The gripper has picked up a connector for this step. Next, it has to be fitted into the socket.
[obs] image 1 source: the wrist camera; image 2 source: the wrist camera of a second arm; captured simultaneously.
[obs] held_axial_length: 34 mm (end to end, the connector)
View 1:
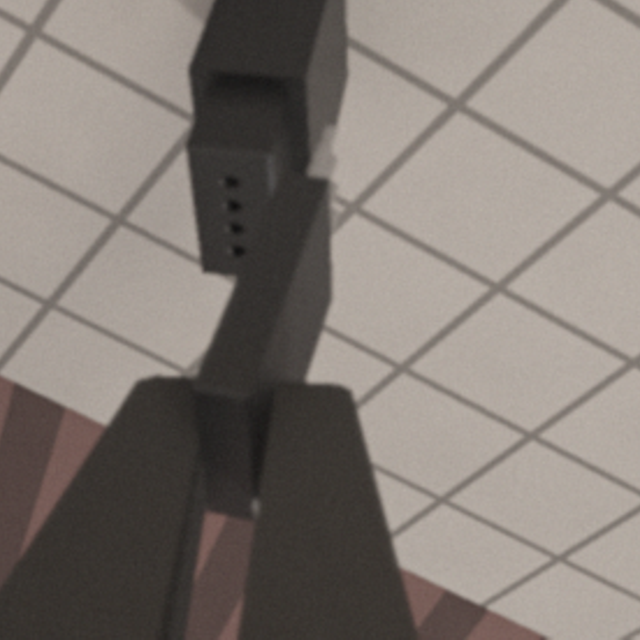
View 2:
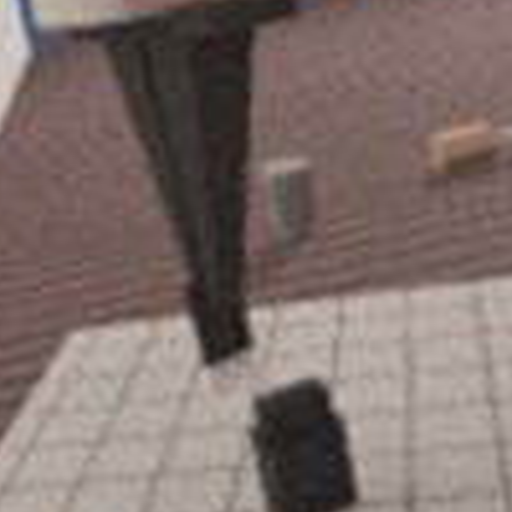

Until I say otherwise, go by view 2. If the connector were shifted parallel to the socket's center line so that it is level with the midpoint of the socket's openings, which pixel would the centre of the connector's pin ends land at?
[238, 391]
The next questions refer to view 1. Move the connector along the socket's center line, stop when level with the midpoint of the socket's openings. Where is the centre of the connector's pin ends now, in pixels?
[335, 155]
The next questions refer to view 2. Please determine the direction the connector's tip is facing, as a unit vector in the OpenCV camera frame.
[0.23, 0.88, 0.42]
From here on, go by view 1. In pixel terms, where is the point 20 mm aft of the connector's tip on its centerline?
[276, 323]
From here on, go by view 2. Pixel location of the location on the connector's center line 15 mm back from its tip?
[224, 338]
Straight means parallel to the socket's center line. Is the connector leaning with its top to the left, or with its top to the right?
Top to the left
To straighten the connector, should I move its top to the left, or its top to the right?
Top to the right
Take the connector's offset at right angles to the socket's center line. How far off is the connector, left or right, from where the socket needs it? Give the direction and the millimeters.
14 mm left
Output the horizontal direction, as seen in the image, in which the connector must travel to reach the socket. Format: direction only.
right
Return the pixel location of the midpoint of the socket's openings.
[290, 391]
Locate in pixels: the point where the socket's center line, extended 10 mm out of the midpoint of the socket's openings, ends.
[283, 358]
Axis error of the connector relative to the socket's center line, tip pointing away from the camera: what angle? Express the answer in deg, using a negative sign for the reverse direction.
6
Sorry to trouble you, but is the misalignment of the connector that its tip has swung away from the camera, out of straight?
Yes
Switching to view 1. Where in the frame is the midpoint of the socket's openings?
[234, 218]
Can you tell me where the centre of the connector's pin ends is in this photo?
[331, 172]
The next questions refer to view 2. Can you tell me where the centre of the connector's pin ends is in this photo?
[236, 383]
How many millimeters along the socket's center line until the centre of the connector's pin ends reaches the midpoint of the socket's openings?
2 mm
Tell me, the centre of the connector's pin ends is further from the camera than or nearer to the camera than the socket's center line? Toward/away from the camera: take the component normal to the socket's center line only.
further
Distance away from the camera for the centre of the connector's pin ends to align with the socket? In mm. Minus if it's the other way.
-6
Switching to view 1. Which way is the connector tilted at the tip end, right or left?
Right
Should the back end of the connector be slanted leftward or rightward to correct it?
It should be slanted rightward.
